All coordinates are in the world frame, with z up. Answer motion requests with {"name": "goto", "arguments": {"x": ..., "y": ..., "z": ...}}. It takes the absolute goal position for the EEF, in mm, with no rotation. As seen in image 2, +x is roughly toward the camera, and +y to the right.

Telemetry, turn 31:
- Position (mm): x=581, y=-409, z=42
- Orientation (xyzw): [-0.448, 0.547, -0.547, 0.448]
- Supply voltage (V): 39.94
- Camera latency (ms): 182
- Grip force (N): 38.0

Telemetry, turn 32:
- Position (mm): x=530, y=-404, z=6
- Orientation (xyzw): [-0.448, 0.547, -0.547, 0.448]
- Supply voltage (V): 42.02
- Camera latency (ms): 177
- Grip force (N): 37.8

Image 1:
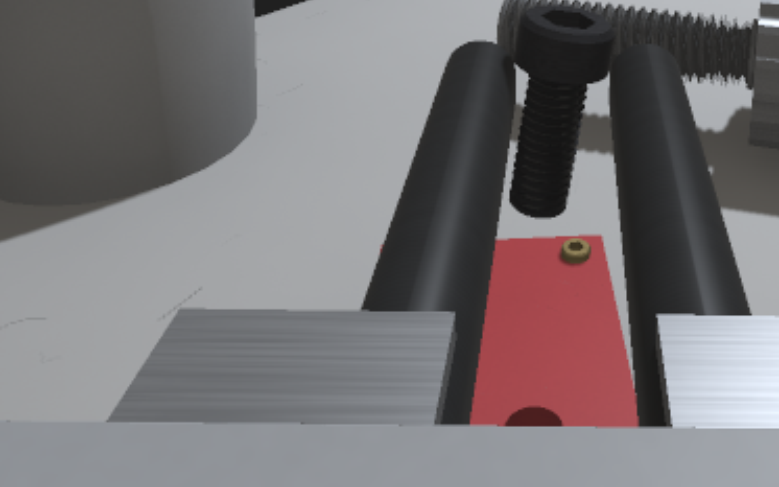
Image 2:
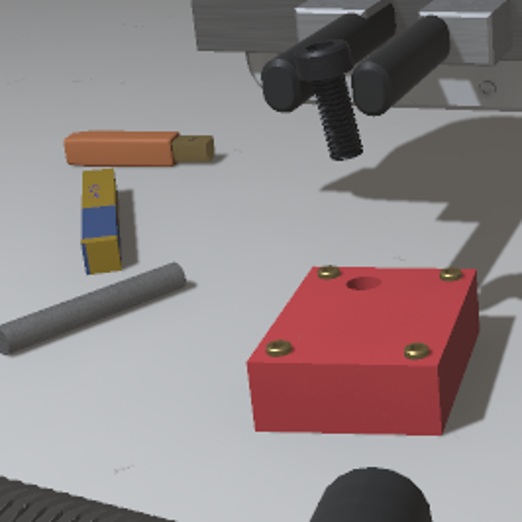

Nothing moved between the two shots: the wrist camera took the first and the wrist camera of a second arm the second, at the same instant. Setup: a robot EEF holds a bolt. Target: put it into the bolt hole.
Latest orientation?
[-0.448, 0.547, -0.547, 0.448]

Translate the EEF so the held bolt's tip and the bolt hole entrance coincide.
{"name": "goto", "arguments": {"x": 527, "y": -403, "z": -28}}

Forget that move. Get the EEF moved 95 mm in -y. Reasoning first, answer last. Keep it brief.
Now at x=530, y=-404, z=6
Move by x=0, y=-95, z=0
x: 530 + 0 = 530
y: -404 - 95 = -499
z: 6 + 0 = 6
Answer: {"name": "goto", "arguments": {"x": 530, "y": -499, "z": 6}}

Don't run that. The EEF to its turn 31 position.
{"name": "goto", "arguments": {"x": 581, "y": -409, "z": 42}}
